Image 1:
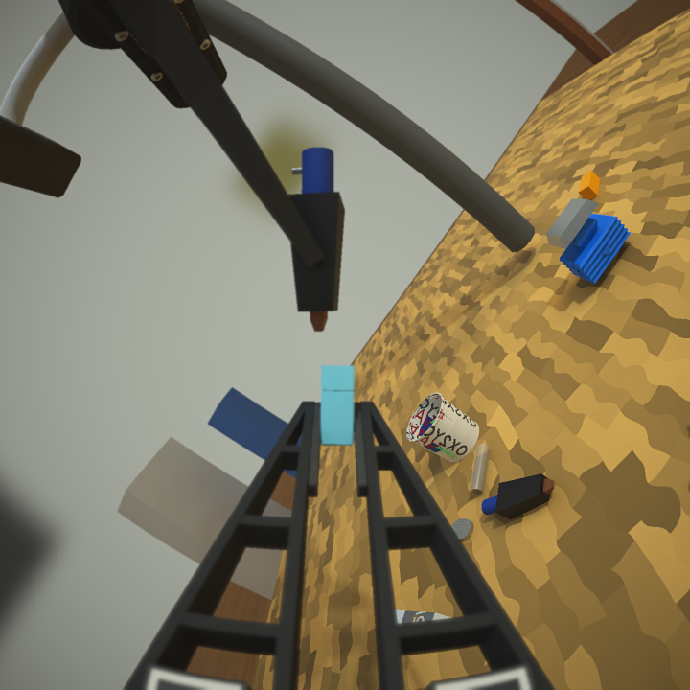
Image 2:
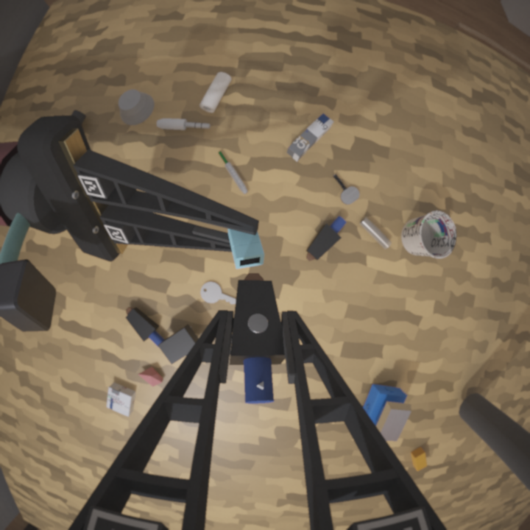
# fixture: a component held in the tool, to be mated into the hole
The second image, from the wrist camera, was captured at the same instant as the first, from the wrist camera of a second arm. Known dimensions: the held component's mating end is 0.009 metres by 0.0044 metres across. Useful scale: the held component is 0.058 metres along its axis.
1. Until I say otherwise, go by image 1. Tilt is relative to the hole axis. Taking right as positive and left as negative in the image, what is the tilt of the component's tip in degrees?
2°
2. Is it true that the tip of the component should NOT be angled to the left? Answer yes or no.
no
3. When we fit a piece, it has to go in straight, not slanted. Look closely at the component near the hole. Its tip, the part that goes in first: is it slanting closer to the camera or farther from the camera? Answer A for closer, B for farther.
B
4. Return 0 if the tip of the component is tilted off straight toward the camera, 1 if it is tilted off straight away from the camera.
1
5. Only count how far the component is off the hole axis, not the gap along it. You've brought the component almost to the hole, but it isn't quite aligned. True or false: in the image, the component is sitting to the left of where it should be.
True
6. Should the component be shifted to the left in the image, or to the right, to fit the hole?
It should be shifted to the right.
